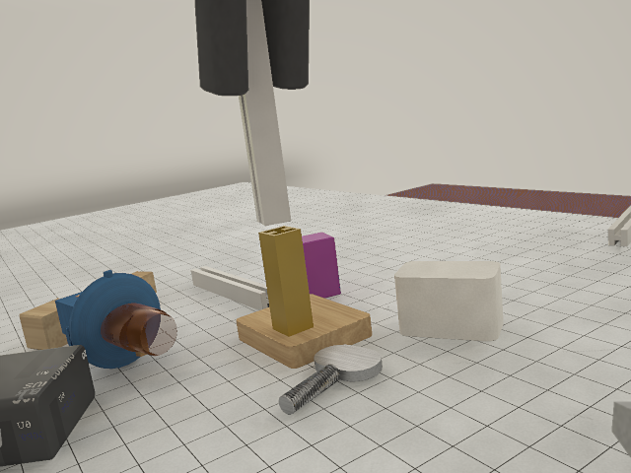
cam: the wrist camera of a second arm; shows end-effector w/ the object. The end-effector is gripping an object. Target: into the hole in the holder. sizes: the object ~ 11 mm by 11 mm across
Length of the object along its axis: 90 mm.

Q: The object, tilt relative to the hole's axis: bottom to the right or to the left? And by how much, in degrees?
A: 0°
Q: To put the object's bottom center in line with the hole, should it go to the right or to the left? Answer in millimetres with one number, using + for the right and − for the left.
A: 1.7
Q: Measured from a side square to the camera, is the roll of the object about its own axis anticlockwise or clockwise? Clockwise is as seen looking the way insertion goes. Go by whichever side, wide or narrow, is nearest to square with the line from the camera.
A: anticlockwise
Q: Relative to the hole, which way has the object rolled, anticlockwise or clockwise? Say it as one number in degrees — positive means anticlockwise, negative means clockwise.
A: -14
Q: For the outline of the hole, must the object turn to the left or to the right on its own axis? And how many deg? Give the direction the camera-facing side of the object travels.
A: 14° right
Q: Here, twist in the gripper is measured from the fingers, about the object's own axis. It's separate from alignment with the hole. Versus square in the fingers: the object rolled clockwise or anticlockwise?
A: clockwise
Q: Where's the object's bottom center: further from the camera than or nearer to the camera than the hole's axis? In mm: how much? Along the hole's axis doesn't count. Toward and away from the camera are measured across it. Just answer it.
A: 26.5 mm nearer
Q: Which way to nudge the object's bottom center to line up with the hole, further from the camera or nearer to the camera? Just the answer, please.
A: further
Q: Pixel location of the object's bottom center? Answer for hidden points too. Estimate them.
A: x=274, y=221
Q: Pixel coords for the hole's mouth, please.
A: x=279, y=230
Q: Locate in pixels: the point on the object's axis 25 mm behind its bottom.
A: x=265, y=159
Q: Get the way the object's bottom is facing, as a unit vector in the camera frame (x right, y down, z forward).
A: [0.12, 0.97, 0.22]
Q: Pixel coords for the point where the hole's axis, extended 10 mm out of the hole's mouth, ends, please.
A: x=276, y=208
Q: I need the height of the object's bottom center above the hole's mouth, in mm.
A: 9.5
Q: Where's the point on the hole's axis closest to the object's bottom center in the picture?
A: x=276, y=210
